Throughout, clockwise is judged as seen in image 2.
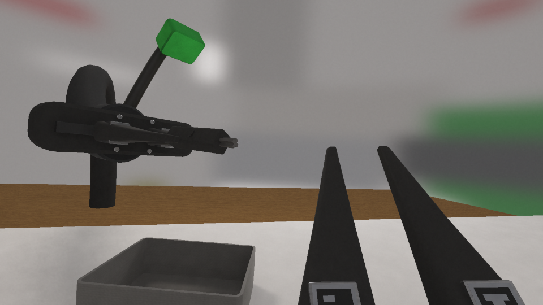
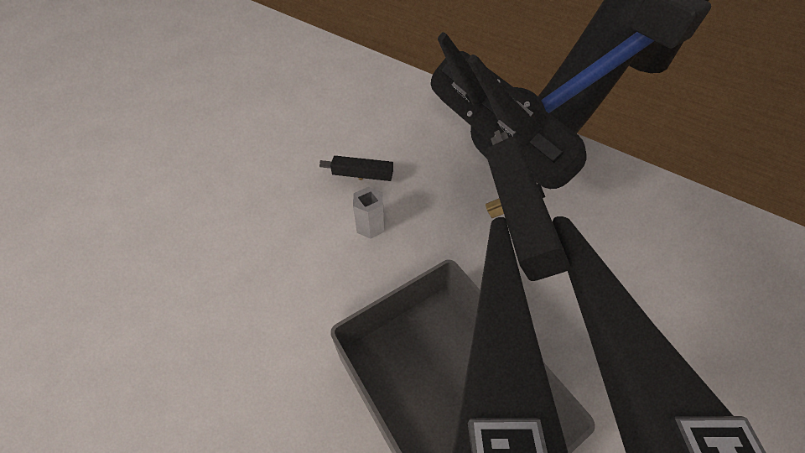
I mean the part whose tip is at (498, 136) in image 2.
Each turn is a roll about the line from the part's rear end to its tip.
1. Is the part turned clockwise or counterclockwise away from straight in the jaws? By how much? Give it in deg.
counterclockwise, 30 degrees
